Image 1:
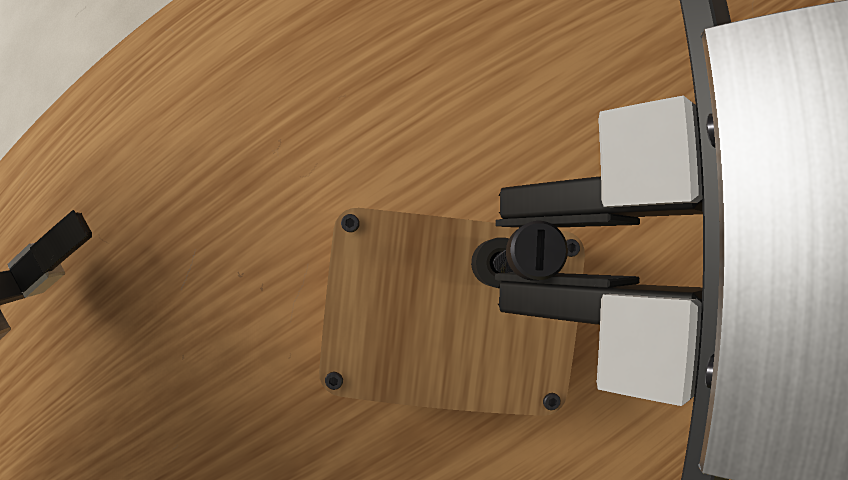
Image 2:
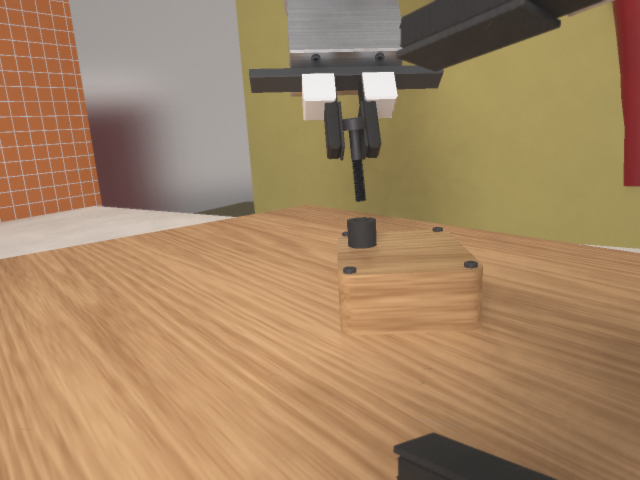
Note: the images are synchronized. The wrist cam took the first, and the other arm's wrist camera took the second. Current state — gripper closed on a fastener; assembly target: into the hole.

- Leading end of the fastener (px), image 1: (503, 262)
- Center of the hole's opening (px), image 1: (501, 262)
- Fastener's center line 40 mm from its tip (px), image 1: (537, 251)
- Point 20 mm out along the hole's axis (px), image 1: (514, 262)
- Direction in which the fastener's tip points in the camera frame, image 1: [0.00, 0.10, 0.99]
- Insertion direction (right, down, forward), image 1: [0.00, 0.05, 1.00]
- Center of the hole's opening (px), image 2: (361, 219)
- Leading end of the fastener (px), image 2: (360, 200)
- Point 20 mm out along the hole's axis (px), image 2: (359, 182)
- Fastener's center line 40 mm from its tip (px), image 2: (353, 123)
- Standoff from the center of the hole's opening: 10.5 mm
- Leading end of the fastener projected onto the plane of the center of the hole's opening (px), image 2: (361, 220)
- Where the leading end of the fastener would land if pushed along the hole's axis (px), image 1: (497, 262)
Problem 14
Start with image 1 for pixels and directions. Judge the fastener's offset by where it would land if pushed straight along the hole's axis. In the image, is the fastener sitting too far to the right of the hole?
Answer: No
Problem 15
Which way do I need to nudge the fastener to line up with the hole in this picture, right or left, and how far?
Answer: Right, 1.2 mm
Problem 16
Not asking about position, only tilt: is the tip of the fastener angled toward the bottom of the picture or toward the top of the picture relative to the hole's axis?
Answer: Down
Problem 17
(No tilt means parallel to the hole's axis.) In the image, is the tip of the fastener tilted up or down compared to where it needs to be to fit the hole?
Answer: down
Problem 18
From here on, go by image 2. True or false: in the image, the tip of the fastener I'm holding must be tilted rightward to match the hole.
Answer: False
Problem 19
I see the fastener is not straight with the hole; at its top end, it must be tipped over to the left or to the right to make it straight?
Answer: It must be tipped to the right.
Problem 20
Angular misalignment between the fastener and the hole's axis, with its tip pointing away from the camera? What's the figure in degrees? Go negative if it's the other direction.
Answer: 1
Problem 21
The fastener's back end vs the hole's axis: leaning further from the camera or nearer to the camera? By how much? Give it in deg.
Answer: Nearer, 1°
